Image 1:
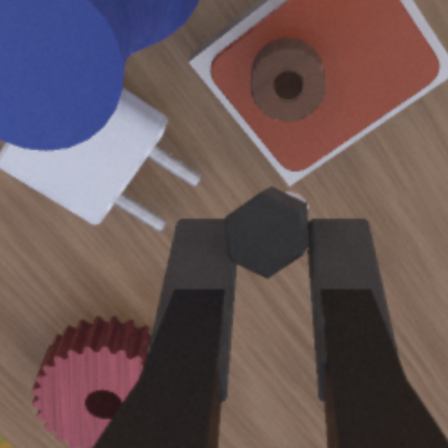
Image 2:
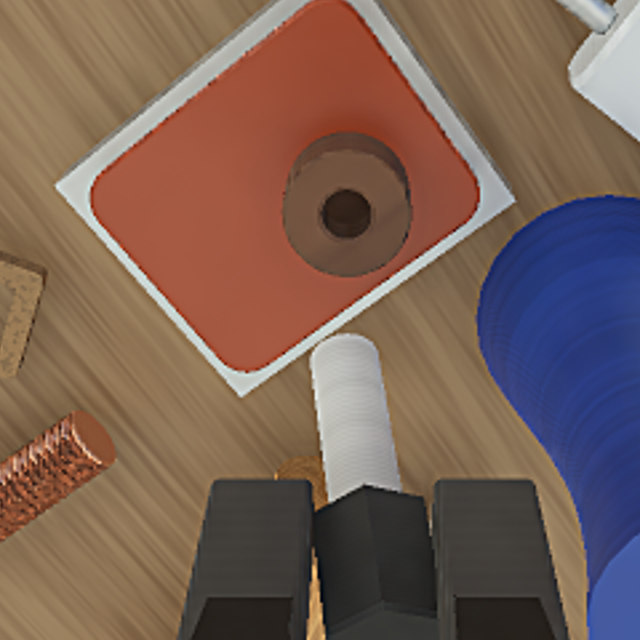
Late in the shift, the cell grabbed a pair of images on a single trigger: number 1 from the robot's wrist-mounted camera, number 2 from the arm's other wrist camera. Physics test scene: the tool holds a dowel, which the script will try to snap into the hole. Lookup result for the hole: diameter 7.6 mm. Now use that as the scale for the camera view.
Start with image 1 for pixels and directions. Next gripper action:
Swing the dowel's back end 6° to the right and 21° away from the viewer, pivoting on its leading end. Move the dowel 0.1 cm to the right and 0.4 cm toward the viewer. Then slide it straight in.
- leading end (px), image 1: (289, 211)
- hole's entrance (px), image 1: (288, 86)
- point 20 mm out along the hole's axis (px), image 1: (289, 112)
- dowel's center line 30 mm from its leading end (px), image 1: (269, 230)
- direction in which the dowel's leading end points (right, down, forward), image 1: [0.12, -0.15, 0.98]
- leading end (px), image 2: (344, 359)
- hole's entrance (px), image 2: (346, 215)
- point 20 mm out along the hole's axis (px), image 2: (344, 260)
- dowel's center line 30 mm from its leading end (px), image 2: (378, 580)
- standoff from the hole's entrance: 6.4 cm
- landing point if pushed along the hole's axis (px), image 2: (352, 189)
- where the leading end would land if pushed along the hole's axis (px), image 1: (284, 101)
